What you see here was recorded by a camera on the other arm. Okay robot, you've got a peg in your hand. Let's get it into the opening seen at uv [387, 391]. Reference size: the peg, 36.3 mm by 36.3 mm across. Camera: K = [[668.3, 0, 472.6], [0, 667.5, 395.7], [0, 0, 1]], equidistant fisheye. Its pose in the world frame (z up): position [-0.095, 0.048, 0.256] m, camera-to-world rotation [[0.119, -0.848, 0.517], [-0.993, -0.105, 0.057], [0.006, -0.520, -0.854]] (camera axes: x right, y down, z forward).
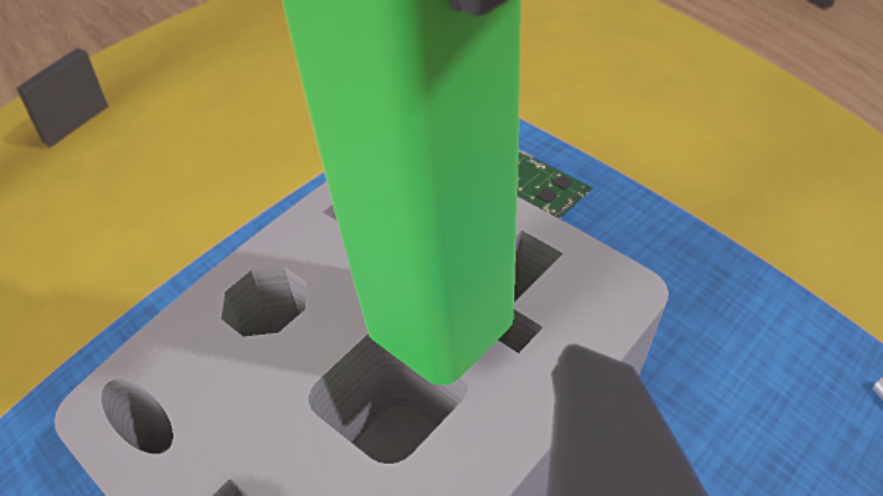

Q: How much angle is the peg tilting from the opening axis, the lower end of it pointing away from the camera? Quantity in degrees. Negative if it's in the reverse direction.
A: +1.8
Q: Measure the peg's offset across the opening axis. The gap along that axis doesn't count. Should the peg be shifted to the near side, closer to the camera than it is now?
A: Yes
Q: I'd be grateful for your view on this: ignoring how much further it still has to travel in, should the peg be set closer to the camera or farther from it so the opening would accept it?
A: closer
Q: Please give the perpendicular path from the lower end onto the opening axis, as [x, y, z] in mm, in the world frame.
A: [-21.5, 13.6, 0.0]
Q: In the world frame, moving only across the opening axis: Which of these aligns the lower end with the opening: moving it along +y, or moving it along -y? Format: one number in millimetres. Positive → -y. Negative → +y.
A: -13.6
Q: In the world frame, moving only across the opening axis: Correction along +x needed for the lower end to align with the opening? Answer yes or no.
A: no
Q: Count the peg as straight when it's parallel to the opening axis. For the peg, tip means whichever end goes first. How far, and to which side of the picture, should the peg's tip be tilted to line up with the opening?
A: 2.3° to the left
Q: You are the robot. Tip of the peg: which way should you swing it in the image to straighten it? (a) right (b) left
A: b
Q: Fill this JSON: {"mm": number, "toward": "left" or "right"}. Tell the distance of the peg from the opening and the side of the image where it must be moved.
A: {"mm": 18.8, "toward": "left"}
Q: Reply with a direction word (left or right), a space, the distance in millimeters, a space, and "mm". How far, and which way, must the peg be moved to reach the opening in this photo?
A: left 18.8 mm
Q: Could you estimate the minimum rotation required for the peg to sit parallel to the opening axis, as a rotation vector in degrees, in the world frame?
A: [2, 2, 0]
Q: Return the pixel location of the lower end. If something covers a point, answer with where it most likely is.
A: (440, 323)
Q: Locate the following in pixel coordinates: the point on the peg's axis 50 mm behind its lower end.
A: (426, 210)
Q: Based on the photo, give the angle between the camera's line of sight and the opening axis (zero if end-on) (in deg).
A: 32.4°
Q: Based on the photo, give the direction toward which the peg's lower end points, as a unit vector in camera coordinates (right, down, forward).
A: [0.03, 0.49, 0.87]
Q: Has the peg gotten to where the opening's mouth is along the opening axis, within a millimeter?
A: no
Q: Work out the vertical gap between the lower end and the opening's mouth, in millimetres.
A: 8.5 mm
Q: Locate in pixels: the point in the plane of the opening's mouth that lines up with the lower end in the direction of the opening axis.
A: (441, 339)
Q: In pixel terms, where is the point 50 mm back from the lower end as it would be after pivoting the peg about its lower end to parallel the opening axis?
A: (434, 205)
